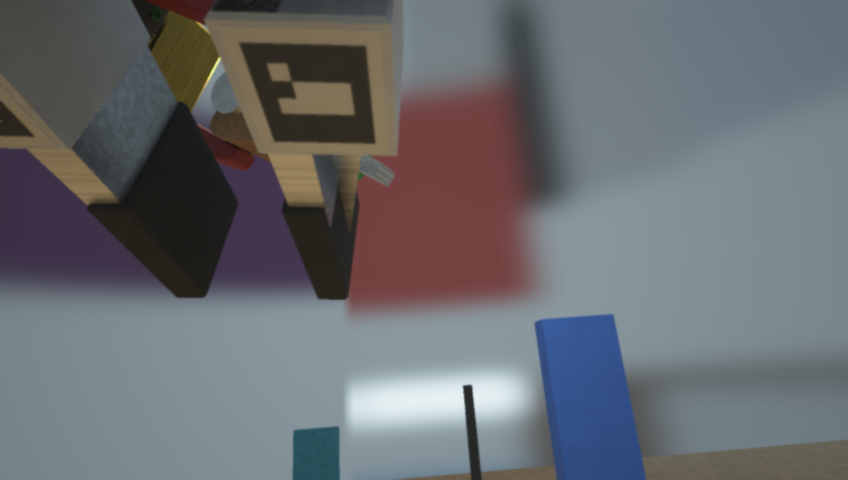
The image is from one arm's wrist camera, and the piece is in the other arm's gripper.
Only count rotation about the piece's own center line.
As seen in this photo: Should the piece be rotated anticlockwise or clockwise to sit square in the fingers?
clockwise
